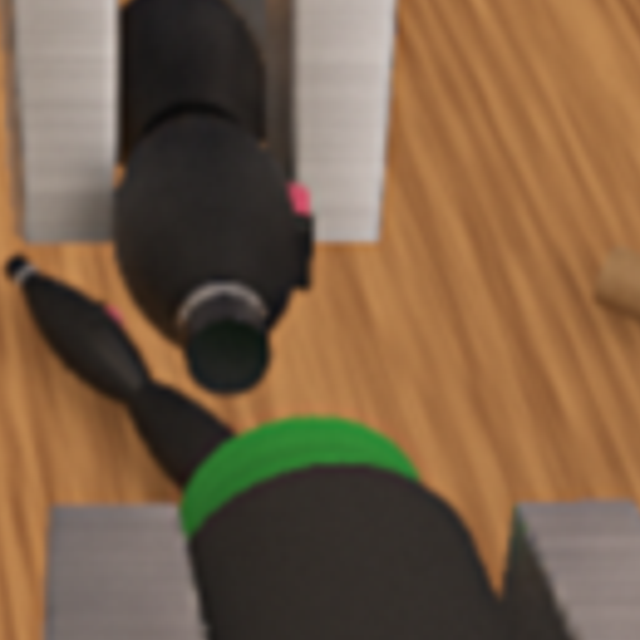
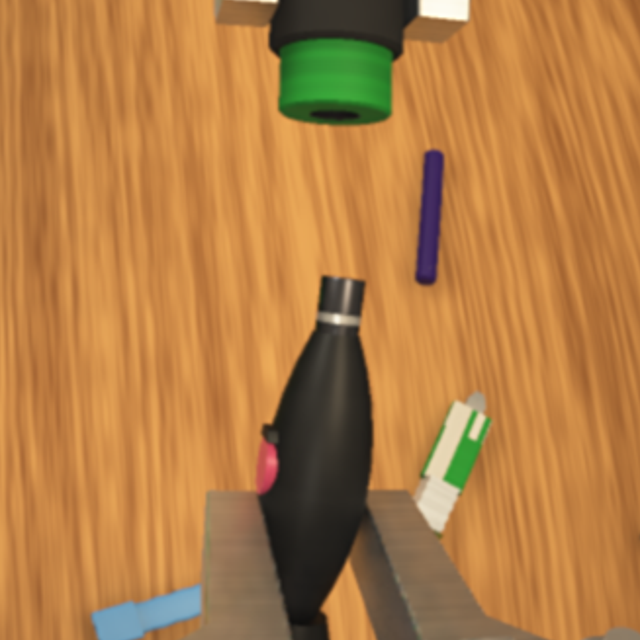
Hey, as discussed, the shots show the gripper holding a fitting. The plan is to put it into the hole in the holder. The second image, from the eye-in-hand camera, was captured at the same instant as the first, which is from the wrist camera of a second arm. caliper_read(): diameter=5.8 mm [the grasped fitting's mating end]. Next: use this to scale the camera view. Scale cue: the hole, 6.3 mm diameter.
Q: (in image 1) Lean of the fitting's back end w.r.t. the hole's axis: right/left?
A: Right
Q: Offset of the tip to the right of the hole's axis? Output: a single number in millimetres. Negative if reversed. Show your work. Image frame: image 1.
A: Tip at [228, 357], hole at [301, 525]
Gap along the axis ≈ 20.7 mm
Pushed straight in, it lands at [272, 516]
Its miss has a component of 25.6 px left
Scale that way ≈ 17.57 px/mm
Offset = 25.6 / 17.57 = 1.5 mm
=> -1.5
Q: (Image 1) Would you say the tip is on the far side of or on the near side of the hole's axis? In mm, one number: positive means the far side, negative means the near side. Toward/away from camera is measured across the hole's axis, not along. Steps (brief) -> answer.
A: Image 1: tip at [228, 357], hole at [301, 525]
Image 2: tip at [343, 277], hole at [335, 115]
Let g be the gap along the axis, d the offset away from image 1's camera, and s the offset to the right in image 1
s ≈ -1.5 mm
In image 1 it looks 11.7 mm out along the axis: 0.52 g - 0.86 d - 0.01 s = 11.7
In image 2 it looks 20.2 mm out along the axis: 0.98 g + 0.17 d - 0.1 s = 20.2
Solving: g = 20.7 mm, d = -1.1 mm
=> -1.1
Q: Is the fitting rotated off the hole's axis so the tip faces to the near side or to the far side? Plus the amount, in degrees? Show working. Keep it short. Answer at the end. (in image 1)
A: Tip at [228, 357]
50 mm back along its center line: [189, 135]
If it were straight, that would be at [153, 91]
The difference has a component of 51.3 px to the far side
At about 11.29 px/mm, that's 51.3 / 11.29 = 4.5 mm
Its back end leans asin(4.5 / 50) = 5° that way, so its tip points to the near side
=> 5° to the near side
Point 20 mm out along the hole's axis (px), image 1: [255, 371]
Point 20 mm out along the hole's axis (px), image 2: [329, 271]
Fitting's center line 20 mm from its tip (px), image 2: [322, 434]
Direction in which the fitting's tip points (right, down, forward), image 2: [0.12, -0.99, -0.04]
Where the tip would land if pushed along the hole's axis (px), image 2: [349, 115]
